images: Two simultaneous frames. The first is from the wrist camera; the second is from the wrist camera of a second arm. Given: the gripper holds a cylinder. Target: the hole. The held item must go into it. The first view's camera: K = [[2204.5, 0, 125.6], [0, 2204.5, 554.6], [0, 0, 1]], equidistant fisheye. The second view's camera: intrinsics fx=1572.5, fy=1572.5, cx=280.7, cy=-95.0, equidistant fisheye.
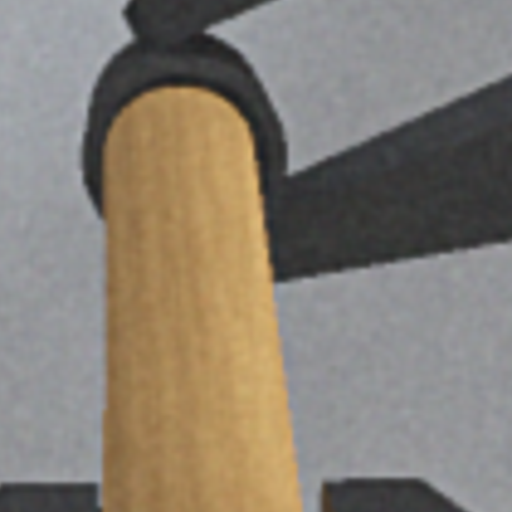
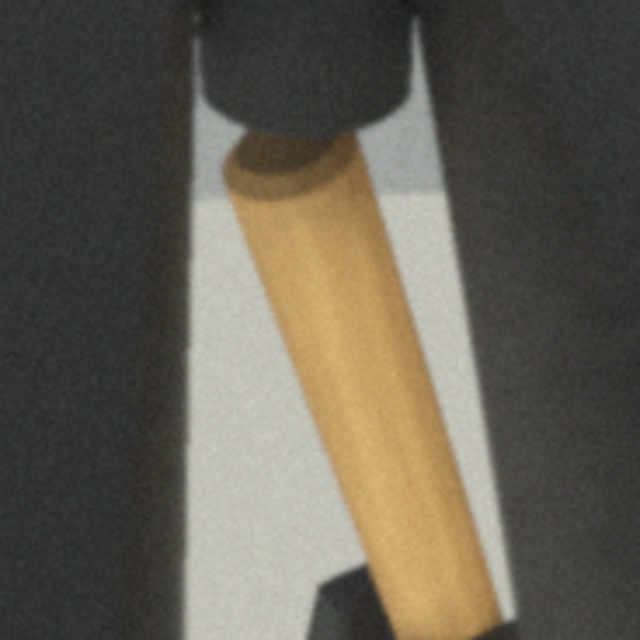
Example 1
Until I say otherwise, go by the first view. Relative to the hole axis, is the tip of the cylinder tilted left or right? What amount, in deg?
1 degree left
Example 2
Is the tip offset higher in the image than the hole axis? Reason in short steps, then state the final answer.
Tip at (178, 147), hole at (184, 159)
Gap along the axis ≈ 5.1 mm
Pushed straight in, it lands at (177, 139)
Its miss has a component of 19.3 px toward the top of the picture
Scale that way ≈ 11.31 px/mm
Offset = 19.3 / 11.31 = 1.7 mm
=> Yes
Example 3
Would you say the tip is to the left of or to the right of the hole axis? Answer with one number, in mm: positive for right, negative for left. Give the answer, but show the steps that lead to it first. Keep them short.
Tip at (178, 147), hole at (184, 159)
Gap along the axis ≈ 5.1 mm
Pushed straight in, it lands at (177, 139)
Its miss has a component of 7.0 px left
Scale that way ≈ 11.47 px/mm
Offset = 7.0 / 11.47 = 0.6 mm
=> -0.6
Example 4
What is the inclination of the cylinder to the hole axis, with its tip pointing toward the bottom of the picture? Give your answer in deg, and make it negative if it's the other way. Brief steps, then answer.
Tip at (178, 147)
50 mm back along its center line: (199, 460)
If it were straight, that would be at (192, 254)
The difference has a component of 213.3 px toward the bottom of the picture
At about 15.22 px/mm, that's 213.3 / 15.22 = 14.0 mm
Its back end leans asin(14.0 / 50) = 16° that way, so its tip points toward the top of the picture
=> -16
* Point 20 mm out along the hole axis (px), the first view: (189, 194)
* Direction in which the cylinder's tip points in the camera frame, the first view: [-0.01, -0.57, 0.82]
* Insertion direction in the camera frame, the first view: [0.01, -0.31, 0.95]
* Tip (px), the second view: (285, 141)
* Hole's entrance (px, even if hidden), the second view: (306, 88)
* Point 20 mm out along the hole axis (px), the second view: (305, 281)
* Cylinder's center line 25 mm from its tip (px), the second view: (353, 343)
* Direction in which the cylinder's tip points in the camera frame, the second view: [-0.26, -0.86, -0.45]
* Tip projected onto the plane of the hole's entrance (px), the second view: (285, 89)
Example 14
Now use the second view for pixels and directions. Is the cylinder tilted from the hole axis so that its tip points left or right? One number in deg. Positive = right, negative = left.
-15
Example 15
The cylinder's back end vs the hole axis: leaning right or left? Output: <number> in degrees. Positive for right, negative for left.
15
